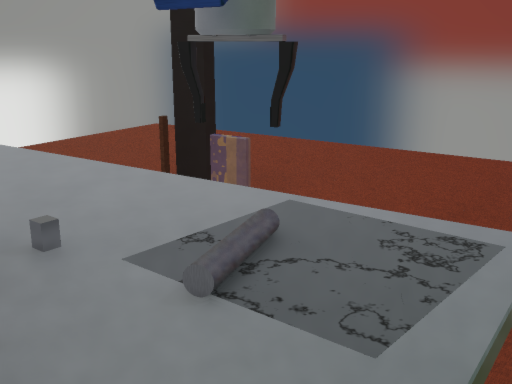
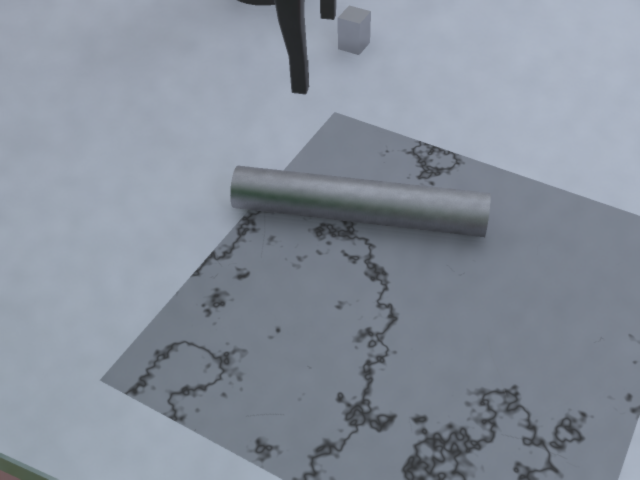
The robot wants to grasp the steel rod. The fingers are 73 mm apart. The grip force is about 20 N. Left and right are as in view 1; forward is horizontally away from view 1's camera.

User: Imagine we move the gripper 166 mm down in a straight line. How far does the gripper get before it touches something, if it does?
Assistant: About 157 mm
